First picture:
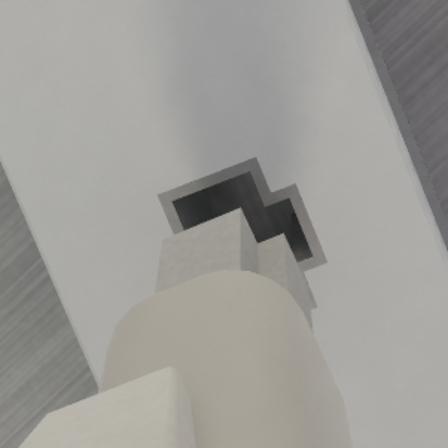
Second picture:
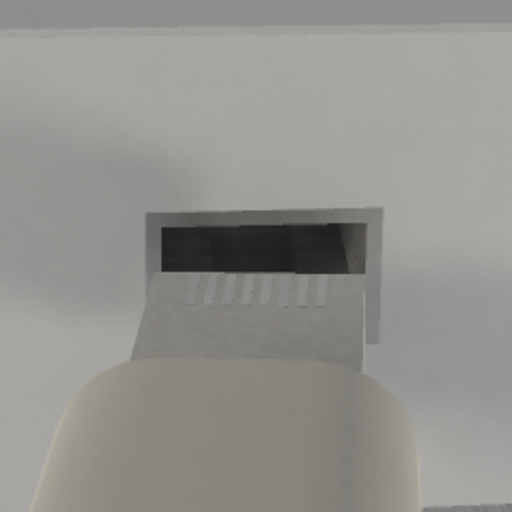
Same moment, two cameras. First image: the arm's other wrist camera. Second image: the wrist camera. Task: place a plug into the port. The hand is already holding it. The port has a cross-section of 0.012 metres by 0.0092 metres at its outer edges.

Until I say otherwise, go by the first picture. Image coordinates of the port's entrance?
(237,251)
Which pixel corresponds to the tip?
(231,284)
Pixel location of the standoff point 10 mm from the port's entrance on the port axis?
(230,293)
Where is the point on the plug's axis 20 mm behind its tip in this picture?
(228,431)
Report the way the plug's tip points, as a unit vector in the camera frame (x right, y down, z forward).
[-0.03, -0.24, 0.97]
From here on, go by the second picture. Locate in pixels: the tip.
(260,325)
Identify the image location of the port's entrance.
(264,279)
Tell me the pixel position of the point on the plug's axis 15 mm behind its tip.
(238,481)
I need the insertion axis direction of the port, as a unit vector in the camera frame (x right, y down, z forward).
[-0.10, -0.25, 0.96]
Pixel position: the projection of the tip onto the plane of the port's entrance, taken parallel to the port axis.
(254,273)
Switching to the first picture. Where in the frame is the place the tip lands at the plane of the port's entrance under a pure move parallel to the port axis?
(236,259)
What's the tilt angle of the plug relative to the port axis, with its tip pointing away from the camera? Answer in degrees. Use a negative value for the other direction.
-7
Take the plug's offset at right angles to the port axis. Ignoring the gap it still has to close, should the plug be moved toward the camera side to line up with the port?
Yes
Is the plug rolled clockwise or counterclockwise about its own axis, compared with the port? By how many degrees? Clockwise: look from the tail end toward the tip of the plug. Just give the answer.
counterclockwise, 1 degree
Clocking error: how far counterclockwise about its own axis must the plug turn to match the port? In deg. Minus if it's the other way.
-1
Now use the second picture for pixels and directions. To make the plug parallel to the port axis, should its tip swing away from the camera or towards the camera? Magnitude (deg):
towards, 1 degree
